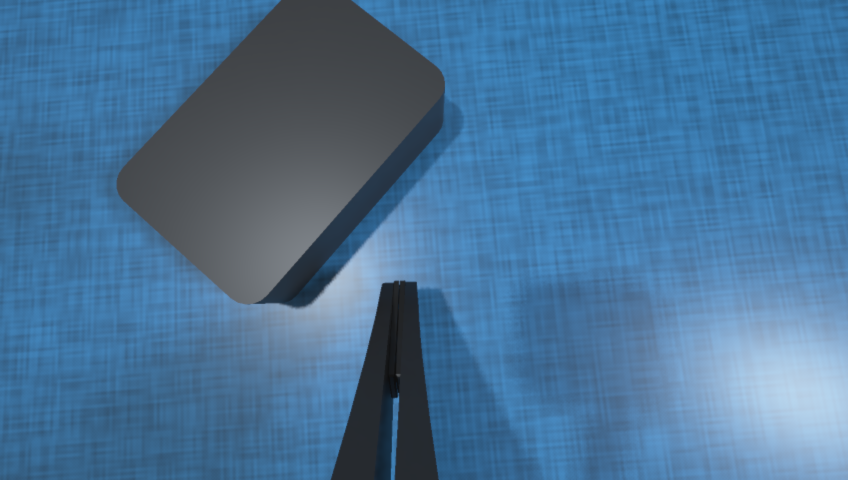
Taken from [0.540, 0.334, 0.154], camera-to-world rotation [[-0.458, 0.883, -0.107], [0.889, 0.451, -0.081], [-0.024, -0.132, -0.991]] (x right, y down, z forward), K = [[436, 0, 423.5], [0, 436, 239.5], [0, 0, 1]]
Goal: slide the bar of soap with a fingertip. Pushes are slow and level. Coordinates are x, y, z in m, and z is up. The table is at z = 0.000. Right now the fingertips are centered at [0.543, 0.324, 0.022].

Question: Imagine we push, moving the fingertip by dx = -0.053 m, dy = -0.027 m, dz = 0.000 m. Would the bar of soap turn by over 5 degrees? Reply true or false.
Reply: true
